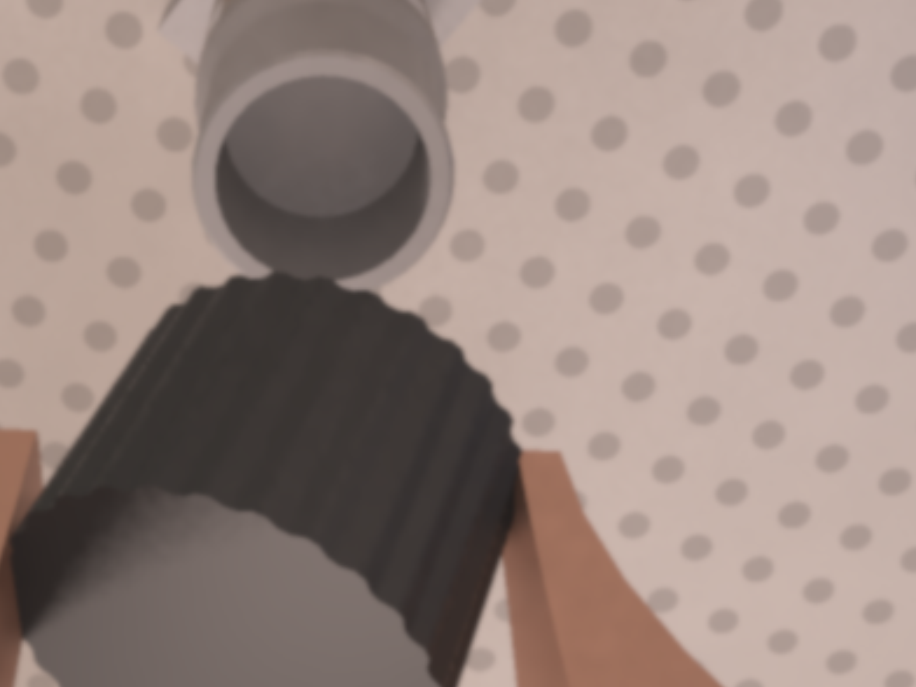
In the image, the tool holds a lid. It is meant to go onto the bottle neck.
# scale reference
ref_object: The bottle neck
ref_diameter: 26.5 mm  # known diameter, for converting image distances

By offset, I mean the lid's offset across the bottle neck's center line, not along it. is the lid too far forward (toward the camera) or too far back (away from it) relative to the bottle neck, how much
too far back, 8.5 mm
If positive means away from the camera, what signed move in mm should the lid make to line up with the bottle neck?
-8.5 mm
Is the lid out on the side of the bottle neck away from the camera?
Yes
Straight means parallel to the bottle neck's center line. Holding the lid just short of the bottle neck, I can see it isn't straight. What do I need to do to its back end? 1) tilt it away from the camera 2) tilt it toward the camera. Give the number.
2
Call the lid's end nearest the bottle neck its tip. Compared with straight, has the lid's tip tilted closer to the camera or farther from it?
Closer to the camera.
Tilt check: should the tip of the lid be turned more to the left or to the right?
left
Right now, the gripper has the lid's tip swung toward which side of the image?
Right
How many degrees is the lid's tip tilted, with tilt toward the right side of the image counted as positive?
19.6°
